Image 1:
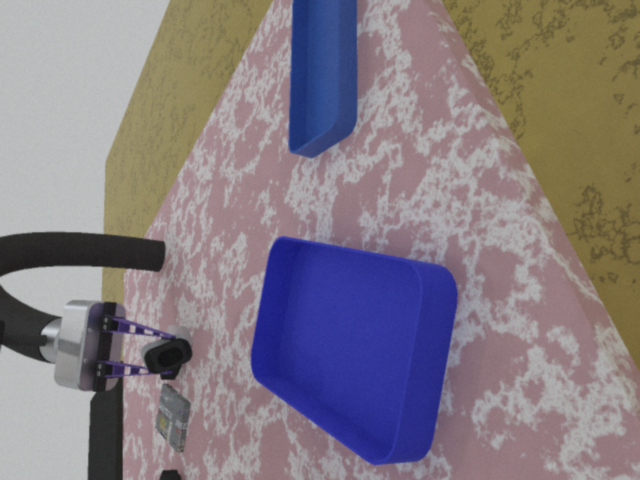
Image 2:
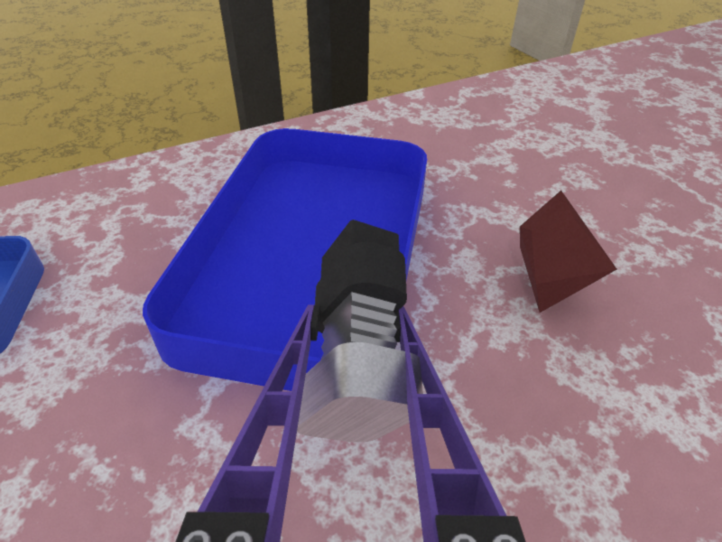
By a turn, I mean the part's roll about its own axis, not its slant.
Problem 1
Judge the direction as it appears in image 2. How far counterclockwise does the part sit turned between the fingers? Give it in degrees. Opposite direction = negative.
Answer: -26
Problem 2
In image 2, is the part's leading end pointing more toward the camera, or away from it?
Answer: Away
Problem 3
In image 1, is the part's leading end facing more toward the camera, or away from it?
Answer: Toward
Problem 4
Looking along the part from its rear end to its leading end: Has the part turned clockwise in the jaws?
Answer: Yes
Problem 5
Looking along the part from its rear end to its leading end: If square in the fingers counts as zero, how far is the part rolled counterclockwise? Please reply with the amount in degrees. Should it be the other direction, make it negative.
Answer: -26
